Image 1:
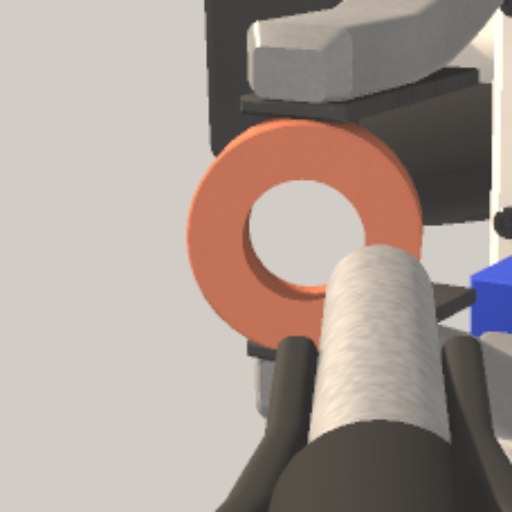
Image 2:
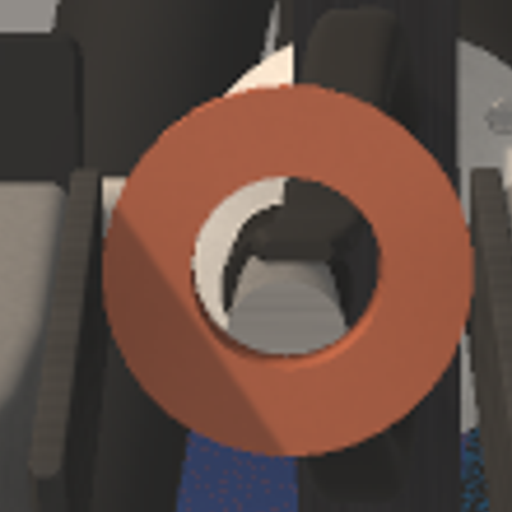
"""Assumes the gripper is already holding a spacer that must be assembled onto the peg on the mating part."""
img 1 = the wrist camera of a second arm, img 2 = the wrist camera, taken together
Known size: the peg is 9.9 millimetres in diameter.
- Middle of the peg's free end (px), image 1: [379, 297]
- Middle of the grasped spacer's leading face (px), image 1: [303, 241]
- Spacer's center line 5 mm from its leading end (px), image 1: [307, 230]
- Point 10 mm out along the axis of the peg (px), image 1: [379, 270]
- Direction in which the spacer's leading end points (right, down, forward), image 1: [-0.04, 0.29, -0.96]
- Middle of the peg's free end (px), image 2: [286, 342]
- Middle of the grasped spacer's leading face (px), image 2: [286, 263]
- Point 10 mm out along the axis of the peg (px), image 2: [285, 356]
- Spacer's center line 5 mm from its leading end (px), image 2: [287, 271]
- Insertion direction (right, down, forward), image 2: [0.00, -0.06, 1.00]
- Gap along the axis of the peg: 22.6 mm
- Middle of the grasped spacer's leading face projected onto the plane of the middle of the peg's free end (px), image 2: [286, 243]
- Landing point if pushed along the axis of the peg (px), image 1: [292, 298]
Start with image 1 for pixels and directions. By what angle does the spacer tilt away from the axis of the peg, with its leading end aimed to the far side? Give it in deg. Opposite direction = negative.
0
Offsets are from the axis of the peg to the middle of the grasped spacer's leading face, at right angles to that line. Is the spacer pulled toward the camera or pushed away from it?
pushed
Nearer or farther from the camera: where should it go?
nearer
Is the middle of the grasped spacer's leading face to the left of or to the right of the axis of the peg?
Left
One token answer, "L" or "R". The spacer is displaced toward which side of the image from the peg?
L
